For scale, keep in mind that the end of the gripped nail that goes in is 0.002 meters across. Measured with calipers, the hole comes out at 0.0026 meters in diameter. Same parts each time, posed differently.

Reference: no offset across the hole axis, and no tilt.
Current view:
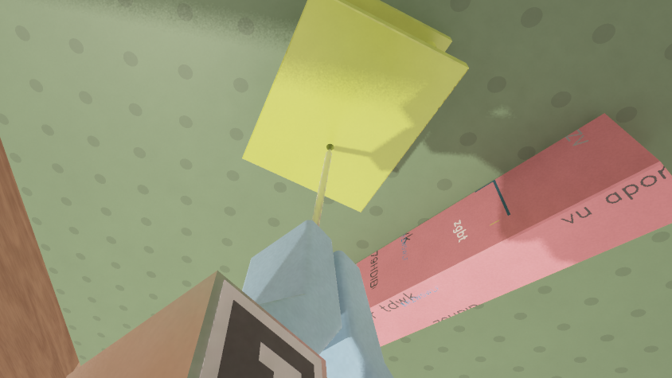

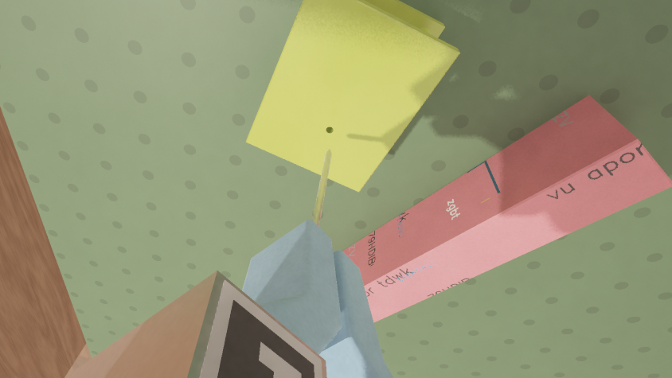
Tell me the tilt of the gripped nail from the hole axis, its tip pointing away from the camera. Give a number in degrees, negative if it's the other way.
2

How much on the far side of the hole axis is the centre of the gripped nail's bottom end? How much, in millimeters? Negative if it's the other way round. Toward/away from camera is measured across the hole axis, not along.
1
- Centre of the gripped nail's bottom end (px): (329, 149)
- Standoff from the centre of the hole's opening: 10 mm

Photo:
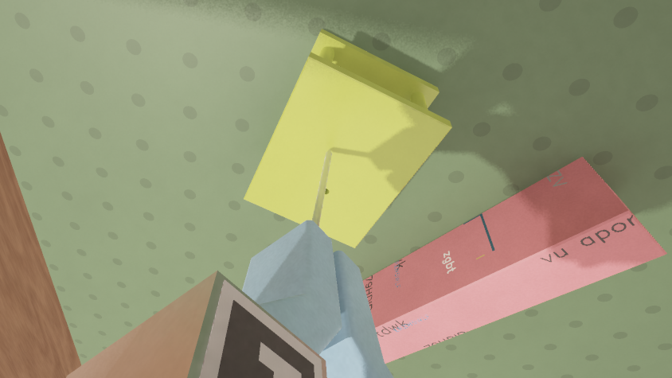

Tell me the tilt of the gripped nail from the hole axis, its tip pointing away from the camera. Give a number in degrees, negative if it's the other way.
0

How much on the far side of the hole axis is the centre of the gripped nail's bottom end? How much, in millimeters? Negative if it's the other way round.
-18
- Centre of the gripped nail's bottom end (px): (329, 149)
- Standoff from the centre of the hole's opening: 0 mm

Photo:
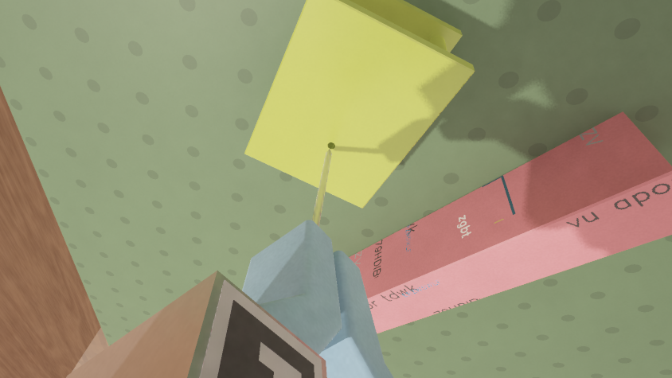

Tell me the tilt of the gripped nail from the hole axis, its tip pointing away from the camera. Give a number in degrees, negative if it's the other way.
5

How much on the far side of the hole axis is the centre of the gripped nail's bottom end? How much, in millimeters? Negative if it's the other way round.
1
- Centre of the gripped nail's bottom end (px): (329, 149)
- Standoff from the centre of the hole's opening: 1 mm

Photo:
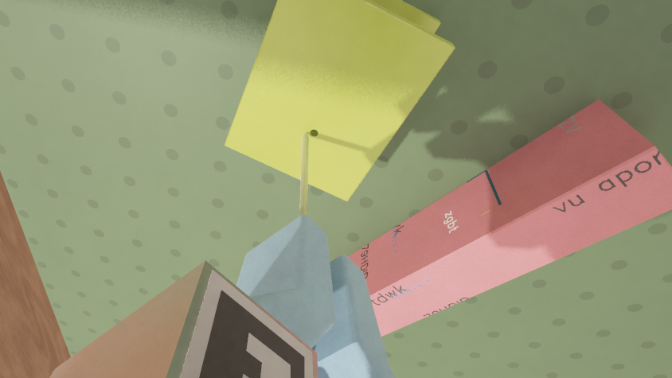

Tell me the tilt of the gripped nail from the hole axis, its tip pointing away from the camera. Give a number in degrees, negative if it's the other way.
-3
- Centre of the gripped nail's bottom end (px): (305, 132)
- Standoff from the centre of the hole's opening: 0 mm

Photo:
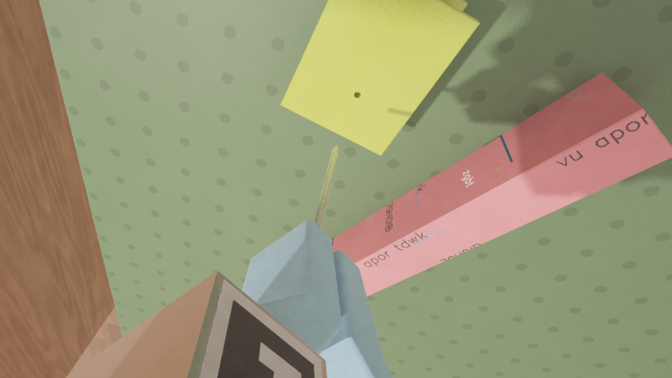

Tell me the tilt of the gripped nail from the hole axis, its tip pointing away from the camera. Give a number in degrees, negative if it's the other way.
0

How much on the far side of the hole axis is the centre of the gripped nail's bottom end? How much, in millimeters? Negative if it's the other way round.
3
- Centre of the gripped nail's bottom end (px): (336, 145)
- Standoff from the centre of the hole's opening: 32 mm

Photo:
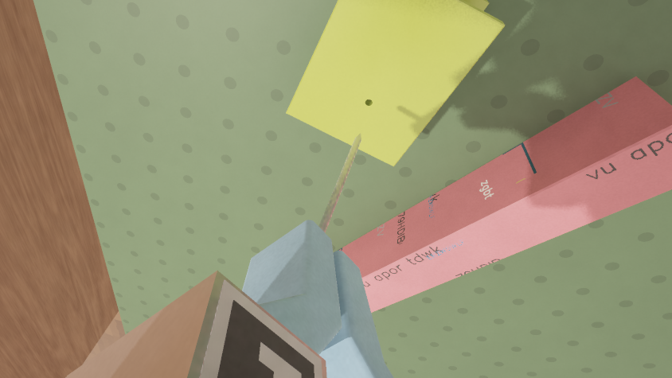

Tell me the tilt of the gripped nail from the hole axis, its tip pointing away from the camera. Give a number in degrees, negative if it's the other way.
-7

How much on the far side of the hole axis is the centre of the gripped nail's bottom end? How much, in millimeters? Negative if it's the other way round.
-1
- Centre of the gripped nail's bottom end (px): (360, 133)
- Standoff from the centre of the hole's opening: 23 mm

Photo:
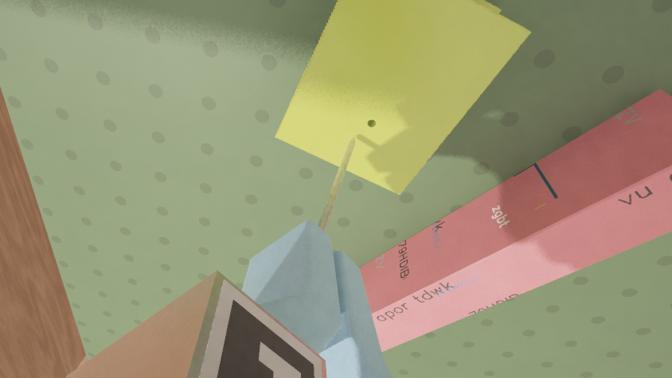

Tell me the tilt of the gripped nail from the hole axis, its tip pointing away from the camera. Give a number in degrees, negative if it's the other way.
-6

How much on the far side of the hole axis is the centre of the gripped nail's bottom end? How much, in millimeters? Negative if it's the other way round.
4
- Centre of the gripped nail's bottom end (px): (354, 137)
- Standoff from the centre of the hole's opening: 2 mm
